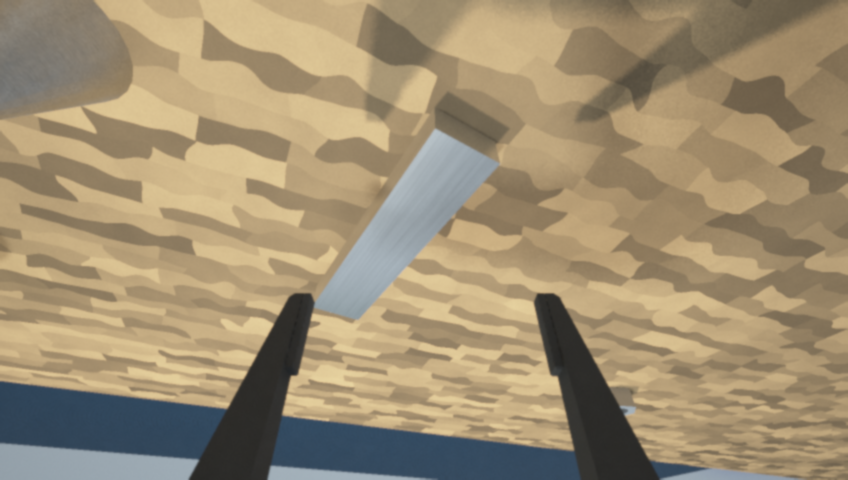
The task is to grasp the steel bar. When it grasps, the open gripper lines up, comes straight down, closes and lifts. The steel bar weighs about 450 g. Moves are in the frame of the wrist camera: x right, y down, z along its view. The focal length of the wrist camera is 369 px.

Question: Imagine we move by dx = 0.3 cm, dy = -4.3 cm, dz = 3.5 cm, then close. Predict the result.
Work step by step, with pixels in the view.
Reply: Open fingertips: (346, 178) and (516, 178)
Their height above the table: 0.9 cm
Way in: clear.
The fingers overlap it by 0.6 cm from their tips.
Width at the pads: 3.5 cm
Once gripped, the pads press on it about 30° from head-on.
Weight: about 450 g
Center of mass: (387, 239), 4.5 cm horizontally from the middle of where it's gripped
That's more twist than the pads can resist.
Answer: It swings in the fingers, since they grip too far from its center of mass.

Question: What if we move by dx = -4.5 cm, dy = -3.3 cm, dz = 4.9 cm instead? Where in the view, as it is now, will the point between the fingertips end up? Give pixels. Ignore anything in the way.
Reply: (323, 206)

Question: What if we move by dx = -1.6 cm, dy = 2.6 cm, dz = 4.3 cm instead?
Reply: (386, 341)

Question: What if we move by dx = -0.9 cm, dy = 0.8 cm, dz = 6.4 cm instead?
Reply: (405, 292)

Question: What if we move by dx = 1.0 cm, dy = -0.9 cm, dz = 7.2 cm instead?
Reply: (444, 257)

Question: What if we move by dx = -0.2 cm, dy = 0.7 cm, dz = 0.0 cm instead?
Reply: (417, 319)
